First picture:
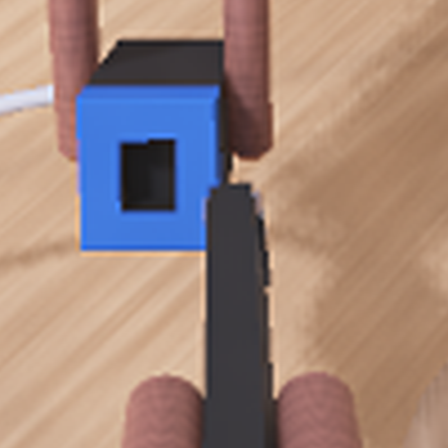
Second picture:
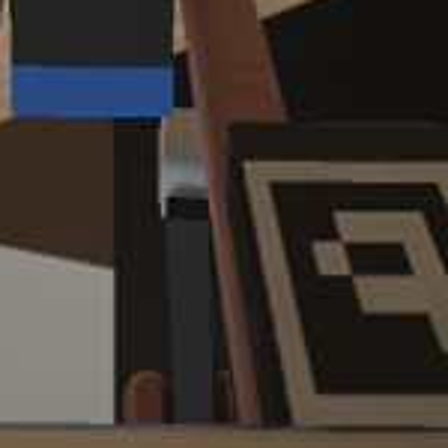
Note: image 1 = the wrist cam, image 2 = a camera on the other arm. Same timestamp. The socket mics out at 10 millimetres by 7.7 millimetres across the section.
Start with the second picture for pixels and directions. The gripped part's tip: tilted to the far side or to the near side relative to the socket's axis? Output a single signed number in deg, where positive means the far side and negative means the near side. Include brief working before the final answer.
Tip at (185, 131)
30 mm back along its center line: (191, 317)
If it were straight, that would be at (182, 335)
The difference has a component of 18.4 px to the far side
At about 7.47 px/mm, that's 18.4 / 7.47 = 2.5 mm
Its rear end leans asin(2.5 / 30) = 5° that way, so its tip points to the near side
=> -5
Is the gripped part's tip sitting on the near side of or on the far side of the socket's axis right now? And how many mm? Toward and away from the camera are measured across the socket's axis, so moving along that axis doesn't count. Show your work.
The second picture: tip at (185, 131), socket at (91, 55)
The first picture: tip at (237, 221), socket at (147, 176)
Let g be the gap along the axis, d the offset away from the second picture's camera, and s the offset to the right in the second picture
s ≈ 12.5 mm
In the second picture it looks 8.7 mm out along the axis: 0.81 g - 0.59 d + 0.04 s = 8.7
In the first picture it looks 1.4 mm out along the axis: 0.34 g + 0.85 d - 0.4 s = 1.4
Solving: g = 12.1 mm, d = 2.7 mm
=> Far side, 2.7 mm
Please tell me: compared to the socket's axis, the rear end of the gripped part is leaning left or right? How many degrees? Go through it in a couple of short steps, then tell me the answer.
Tip at (185, 131)
30 mm back along its center line: (191, 317)
If it were straight, that would be at (182, 335)
The difference has a component of 10.1 px right
At about 7.22 px/mm, that's 10.1 / 7.22 = 1.4 mm
Its rear end leans asin(1.4 / 30) = 3° that way, so its tip points left
=> Right, 3 deg
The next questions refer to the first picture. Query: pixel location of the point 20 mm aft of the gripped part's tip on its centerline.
(239, 302)
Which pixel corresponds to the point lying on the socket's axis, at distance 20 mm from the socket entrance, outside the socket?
(127, 231)
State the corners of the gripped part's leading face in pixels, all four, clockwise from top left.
(212, 197), (255, 192), (262, 245), (220, 251)
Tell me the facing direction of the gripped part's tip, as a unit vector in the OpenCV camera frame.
[0.00, -0.21, 0.98]
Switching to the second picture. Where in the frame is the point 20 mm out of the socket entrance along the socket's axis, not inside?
(91, 197)
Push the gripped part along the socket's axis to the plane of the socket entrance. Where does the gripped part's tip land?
(186, 46)
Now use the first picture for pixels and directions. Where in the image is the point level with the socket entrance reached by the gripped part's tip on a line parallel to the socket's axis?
(241, 189)
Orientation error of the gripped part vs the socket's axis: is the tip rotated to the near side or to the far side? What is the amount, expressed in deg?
Near side, 4 deg
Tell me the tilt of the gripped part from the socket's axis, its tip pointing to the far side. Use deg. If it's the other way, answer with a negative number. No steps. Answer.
-4
